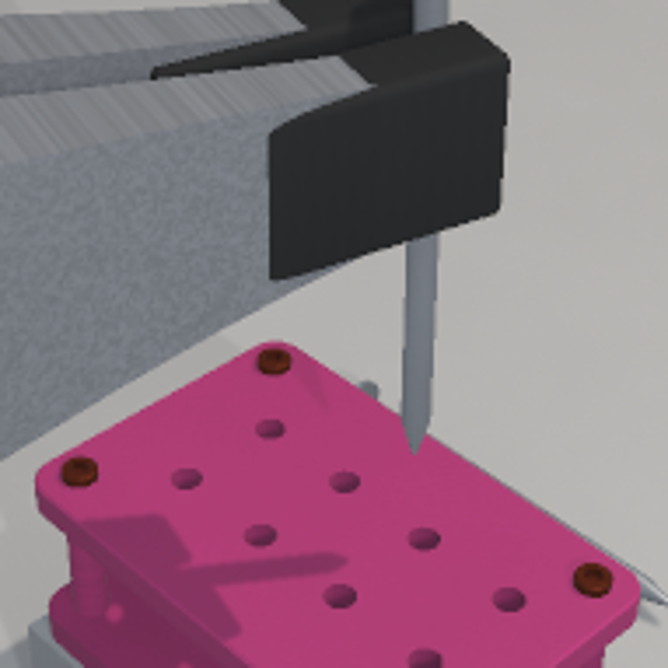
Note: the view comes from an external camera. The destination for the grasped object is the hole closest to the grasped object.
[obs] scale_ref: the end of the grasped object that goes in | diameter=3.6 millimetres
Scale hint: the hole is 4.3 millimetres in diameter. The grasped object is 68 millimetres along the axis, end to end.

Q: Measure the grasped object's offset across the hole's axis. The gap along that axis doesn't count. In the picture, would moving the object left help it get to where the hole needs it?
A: No

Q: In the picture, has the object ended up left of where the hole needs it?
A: Yes

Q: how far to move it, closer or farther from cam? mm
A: farther, 2.7 mm

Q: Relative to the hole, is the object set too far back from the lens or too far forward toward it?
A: Too far forward toward the lens, 2.7 mm.

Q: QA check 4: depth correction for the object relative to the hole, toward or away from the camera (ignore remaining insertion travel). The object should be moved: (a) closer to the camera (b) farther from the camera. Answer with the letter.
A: b
